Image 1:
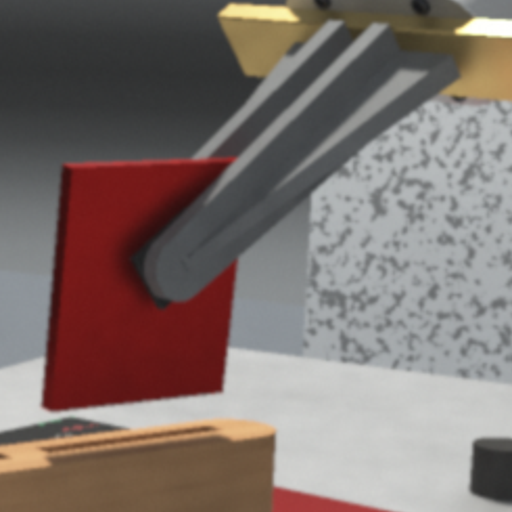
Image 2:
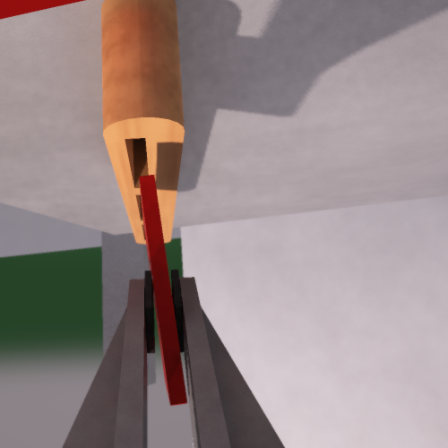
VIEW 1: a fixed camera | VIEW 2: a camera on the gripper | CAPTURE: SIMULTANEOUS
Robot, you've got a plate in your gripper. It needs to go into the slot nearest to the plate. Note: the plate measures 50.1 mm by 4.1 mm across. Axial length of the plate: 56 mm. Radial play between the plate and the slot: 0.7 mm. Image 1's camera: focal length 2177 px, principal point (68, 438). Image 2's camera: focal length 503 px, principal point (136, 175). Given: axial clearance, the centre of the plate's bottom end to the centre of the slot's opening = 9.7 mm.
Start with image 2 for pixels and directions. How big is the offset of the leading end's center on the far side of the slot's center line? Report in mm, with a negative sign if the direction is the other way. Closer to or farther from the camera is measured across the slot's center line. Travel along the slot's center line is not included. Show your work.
Image 2: leading end at (147, 197), slot at (139, 167)
Image 1: leading end at (134, 400), slot at (131, 438)
Let g be the gap along the axis, d the offset away from image 2's camera, and s the offset to the right in image 2
s ≈ 2.2 mm
In image 2 it looks 9.7 mm out along the axis: 0.96 g + 0.3 d = 9.7
In image 1 it looks 0.3 mm across the axis (right is positive): -0.8 d + 0.6 s = 0.3
Solving: g = 9.7 mm, d = 1.3 mm
So: 1.3

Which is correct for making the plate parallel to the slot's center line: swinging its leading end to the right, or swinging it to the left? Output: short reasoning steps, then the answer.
Leading end at (147, 197)
50 mm back along its center line: (171, 367)
If it were straight, that would be at (154, 369)
The difference has a component of 17.0 px to the right
At about 3.53 px/mm, that's 17.0 / 3.53 = 4.8 mm
Its rear end leans asin(4.8 / 50) = 6° that way, so its leading end points to the left
So: right
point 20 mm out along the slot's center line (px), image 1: (134, 355)
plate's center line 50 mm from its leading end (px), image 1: (155, 188)
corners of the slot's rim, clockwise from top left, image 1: (35, 448), (208, 425), (222, 429), (49, 453)
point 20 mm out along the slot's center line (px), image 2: (141, 230)
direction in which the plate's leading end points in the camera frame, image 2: [-0.13, -0.95, 0.28]
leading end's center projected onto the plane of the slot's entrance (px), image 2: (146, 168)
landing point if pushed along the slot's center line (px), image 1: (132, 441)
